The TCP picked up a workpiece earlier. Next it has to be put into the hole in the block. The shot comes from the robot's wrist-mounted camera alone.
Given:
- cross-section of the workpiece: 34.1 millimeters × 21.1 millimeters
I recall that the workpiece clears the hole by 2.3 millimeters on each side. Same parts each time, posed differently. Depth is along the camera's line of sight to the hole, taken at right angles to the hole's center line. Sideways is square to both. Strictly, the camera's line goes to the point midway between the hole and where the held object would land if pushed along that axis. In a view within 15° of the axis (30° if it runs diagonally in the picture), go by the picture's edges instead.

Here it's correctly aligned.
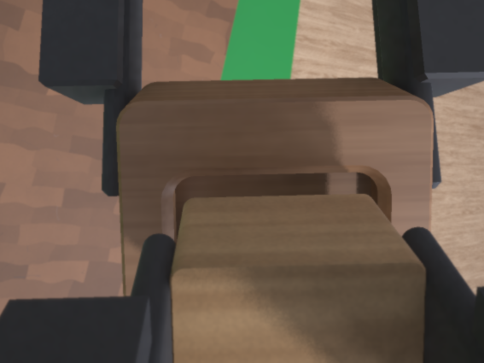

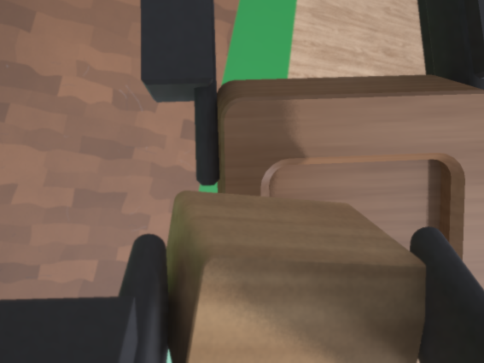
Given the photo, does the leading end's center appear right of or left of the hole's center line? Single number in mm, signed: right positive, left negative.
-20.3

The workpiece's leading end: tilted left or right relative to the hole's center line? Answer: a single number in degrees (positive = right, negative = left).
-9

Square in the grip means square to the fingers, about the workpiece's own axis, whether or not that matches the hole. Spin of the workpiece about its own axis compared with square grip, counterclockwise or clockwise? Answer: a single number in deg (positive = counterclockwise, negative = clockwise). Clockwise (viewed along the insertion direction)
-11
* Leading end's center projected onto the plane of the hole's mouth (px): (252, 225)
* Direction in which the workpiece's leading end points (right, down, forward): [-0.25, -0.10, 0.96]
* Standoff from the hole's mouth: 12.0 mm

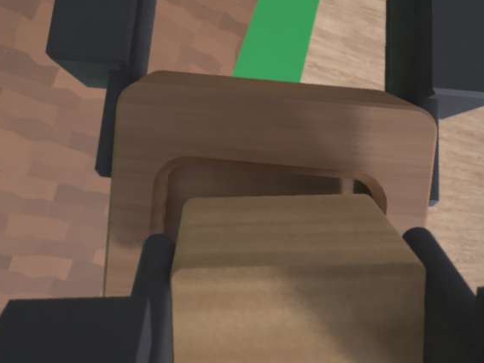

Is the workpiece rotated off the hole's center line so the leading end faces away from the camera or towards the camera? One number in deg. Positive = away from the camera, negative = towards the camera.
-2

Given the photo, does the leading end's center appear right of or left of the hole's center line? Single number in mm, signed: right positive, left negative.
2.2

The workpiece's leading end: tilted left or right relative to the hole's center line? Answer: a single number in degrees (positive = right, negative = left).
-1

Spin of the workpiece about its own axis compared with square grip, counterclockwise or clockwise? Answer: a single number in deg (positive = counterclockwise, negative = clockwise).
0
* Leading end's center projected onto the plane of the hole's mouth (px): (278, 249)
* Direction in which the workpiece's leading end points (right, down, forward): [-0.02, -0.11, 0.99]
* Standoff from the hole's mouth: 0.9 mm

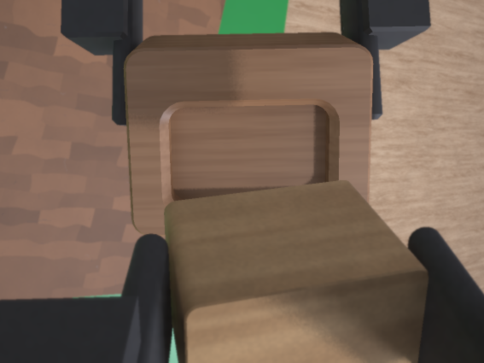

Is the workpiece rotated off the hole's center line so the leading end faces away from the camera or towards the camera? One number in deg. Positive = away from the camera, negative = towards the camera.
-9

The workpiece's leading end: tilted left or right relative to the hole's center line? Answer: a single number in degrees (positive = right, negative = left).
-11

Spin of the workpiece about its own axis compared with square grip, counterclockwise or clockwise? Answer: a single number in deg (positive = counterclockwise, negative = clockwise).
-1
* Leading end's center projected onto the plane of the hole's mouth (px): (250, 173)
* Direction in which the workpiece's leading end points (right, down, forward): [-0.23, -0.28, 0.93]
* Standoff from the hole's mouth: 32.1 mm

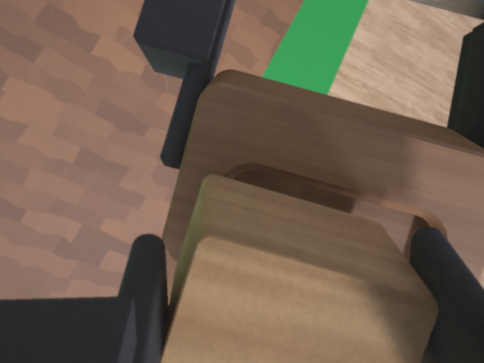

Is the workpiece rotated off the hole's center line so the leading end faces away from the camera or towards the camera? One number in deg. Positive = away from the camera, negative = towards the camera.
-2

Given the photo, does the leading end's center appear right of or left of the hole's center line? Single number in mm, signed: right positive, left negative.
-6.8

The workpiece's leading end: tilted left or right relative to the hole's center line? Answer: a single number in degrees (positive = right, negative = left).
-4

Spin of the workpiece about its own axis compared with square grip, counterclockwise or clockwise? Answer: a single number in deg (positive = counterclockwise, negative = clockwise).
-18
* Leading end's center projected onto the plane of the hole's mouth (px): (278, 247)
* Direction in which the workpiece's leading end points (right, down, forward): [-0.02, -0.11, 0.99]
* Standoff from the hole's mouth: 1.5 mm

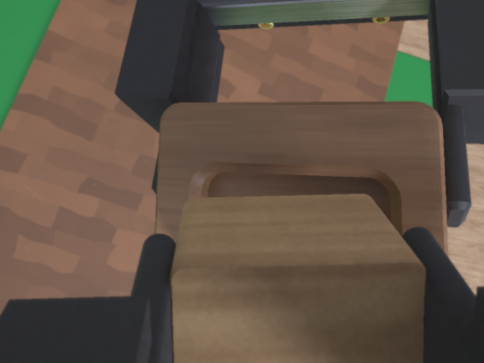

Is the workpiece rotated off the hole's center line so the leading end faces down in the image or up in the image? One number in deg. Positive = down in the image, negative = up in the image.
-16

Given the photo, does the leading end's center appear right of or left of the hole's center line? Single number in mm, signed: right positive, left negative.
0.0

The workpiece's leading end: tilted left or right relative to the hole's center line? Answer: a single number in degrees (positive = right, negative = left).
-18

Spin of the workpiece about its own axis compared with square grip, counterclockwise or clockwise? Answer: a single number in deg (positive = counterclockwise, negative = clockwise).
0
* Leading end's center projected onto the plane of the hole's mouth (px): (288, 244)
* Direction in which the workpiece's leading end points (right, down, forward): [-0.02, -0.11, 0.99]

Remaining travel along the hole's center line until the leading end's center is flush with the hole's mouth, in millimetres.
Unclear from nearly end-on: probably 1 to 13 mm. A look from the side would help.

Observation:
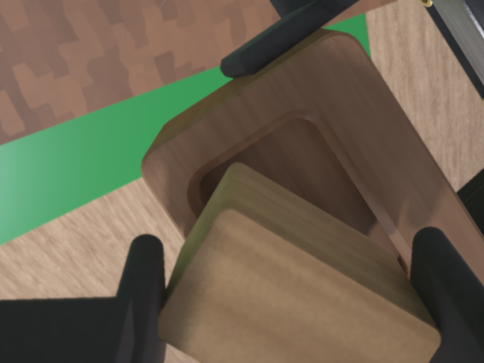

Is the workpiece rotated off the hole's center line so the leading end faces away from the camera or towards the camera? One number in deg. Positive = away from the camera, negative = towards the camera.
3

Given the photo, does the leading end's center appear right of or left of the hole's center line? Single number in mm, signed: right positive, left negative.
-4.2

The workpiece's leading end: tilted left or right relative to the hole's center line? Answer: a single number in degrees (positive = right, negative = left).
2

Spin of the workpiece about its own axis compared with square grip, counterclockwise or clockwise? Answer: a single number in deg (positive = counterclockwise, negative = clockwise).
-31
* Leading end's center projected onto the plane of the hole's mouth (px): (285, 250)
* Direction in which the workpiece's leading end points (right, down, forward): [0.06, -0.05, 1.00]
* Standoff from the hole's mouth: 1.8 mm

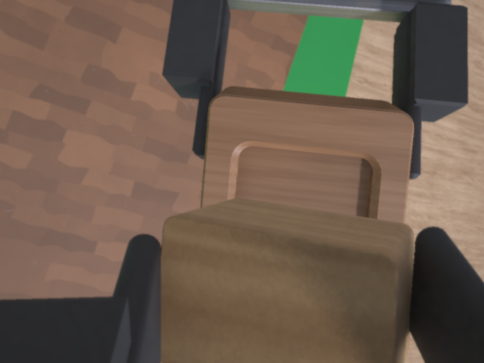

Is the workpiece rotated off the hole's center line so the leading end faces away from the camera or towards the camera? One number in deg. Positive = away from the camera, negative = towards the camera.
12

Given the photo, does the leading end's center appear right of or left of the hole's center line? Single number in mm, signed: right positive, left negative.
0.5

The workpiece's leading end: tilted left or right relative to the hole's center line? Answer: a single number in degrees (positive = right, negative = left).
17

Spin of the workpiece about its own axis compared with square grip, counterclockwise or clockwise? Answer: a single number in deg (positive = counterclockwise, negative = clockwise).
-6
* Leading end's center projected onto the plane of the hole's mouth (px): (302, 183)
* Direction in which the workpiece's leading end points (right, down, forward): [0.40, 0.13, 0.91]
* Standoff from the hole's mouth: 56.1 mm
